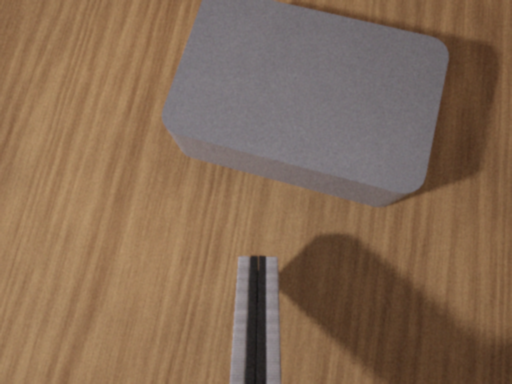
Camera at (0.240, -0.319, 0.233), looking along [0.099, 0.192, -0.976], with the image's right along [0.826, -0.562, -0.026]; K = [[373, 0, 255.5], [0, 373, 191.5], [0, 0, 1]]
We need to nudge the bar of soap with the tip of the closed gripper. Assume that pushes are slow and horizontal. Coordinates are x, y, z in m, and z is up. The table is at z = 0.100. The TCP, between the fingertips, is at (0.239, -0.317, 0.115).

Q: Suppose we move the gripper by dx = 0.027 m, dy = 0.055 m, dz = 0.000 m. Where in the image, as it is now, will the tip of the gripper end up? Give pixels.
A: (233, 90)

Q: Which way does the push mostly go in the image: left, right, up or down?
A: up

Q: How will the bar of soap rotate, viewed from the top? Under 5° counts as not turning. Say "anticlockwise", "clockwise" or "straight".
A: clockwise

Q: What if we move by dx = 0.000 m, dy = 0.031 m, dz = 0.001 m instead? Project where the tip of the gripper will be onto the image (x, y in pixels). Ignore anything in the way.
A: (203, 190)
